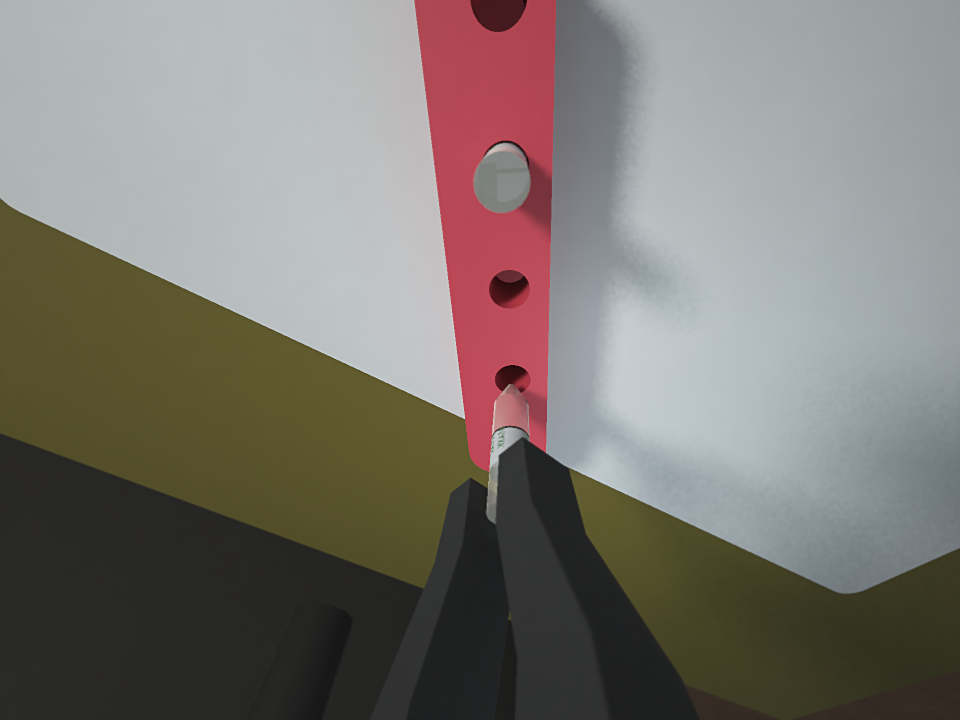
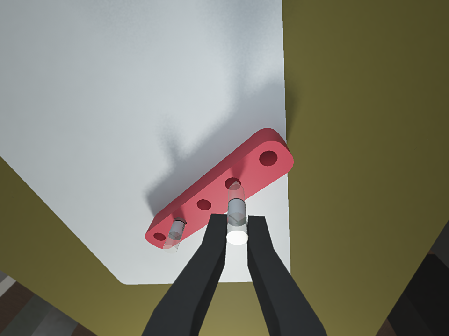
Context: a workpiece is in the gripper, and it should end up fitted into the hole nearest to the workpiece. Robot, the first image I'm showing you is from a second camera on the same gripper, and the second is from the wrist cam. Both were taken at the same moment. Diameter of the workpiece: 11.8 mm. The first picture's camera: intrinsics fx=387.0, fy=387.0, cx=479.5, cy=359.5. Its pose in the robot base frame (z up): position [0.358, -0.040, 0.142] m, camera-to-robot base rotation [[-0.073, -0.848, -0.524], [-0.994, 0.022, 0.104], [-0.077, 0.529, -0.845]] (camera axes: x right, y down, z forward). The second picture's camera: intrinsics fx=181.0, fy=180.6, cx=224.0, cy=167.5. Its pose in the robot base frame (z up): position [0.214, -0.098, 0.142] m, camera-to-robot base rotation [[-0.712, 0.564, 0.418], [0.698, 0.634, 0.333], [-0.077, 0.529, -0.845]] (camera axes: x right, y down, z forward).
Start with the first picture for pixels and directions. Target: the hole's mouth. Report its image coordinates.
(512, 380)
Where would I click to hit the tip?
(511, 387)
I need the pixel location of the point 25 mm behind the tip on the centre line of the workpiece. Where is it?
(510, 436)
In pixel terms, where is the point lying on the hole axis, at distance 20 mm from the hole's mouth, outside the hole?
(512, 415)
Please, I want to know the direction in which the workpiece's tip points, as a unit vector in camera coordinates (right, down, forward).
[0.08, -0.57, 0.82]
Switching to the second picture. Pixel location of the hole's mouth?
(232, 184)
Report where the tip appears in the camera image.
(236, 182)
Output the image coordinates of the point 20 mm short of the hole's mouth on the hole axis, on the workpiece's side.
(231, 201)
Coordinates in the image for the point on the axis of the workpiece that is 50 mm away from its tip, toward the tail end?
(237, 234)
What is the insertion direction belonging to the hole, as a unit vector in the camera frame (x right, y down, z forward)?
[0.08, -0.53, 0.85]
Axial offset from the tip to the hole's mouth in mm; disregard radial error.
0.2 mm
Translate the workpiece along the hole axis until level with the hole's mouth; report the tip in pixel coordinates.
(236, 182)
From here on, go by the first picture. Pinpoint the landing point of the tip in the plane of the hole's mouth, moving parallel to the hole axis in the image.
(511, 386)
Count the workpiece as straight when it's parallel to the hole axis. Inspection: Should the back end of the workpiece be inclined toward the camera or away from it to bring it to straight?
The back end should be inclined 3° toward the camera.
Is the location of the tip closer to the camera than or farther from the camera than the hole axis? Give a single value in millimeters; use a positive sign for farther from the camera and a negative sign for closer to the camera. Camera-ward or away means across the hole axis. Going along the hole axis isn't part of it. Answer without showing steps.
3.0
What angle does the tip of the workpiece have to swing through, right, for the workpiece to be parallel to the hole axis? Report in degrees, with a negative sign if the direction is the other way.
0
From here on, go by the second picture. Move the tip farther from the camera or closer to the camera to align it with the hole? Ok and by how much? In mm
Farther, 1.8 mm
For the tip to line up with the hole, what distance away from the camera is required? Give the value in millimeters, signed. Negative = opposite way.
1.8
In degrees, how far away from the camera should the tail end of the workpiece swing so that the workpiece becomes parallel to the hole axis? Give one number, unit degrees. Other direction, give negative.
2
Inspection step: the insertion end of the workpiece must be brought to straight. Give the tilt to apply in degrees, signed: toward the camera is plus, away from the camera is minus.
2°
